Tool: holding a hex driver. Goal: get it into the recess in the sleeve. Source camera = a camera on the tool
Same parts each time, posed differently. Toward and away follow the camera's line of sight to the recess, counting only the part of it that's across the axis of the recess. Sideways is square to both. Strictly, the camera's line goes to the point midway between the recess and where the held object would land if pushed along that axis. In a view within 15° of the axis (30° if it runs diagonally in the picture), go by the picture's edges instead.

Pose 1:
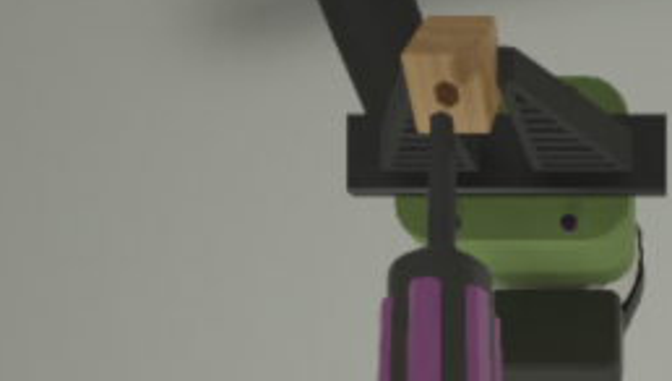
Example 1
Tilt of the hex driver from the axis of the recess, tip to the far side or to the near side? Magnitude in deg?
13° to the near side

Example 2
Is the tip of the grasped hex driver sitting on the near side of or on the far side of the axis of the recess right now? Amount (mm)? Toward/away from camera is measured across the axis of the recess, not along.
1.2 mm to the far side

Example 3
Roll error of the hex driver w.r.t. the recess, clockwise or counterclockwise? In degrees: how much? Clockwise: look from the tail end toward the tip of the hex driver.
3° clockwise

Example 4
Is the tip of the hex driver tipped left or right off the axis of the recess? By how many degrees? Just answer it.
17° left

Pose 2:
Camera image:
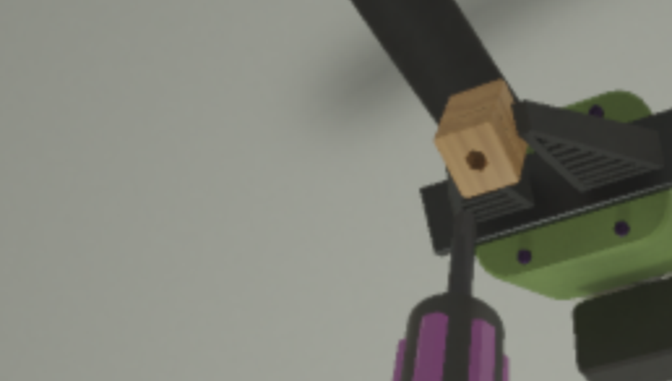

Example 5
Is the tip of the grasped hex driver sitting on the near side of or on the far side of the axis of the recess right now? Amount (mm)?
2.1 mm to the far side

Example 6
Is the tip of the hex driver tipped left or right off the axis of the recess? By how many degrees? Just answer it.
6° left

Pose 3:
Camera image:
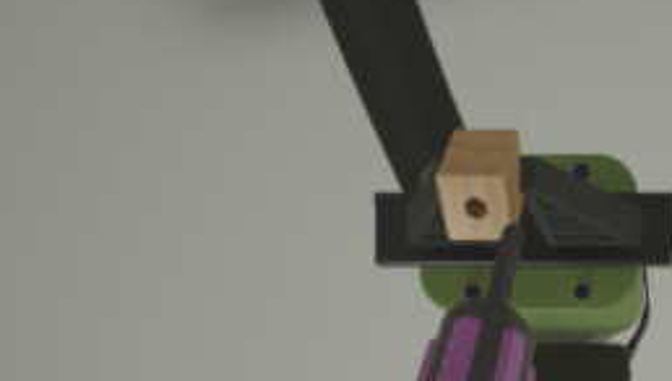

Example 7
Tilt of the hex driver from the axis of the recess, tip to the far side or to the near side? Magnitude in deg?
0°

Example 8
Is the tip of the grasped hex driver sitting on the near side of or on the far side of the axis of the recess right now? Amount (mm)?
0.9 mm to the far side

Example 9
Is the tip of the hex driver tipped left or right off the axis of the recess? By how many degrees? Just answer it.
0°

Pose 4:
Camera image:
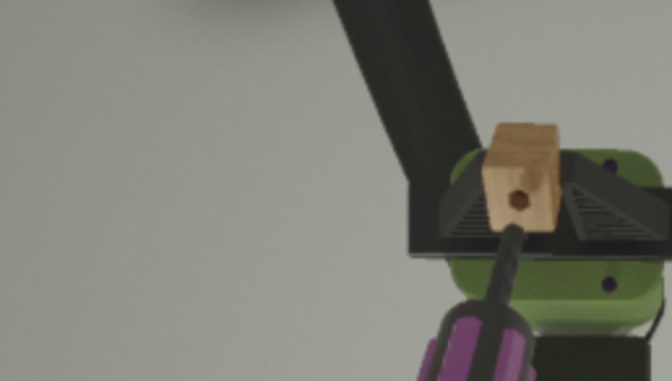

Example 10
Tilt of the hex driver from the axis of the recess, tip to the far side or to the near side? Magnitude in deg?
0°

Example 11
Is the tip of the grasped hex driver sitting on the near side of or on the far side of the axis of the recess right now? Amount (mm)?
2.7 mm to the far side

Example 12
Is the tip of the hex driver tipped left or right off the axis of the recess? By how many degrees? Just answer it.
0°
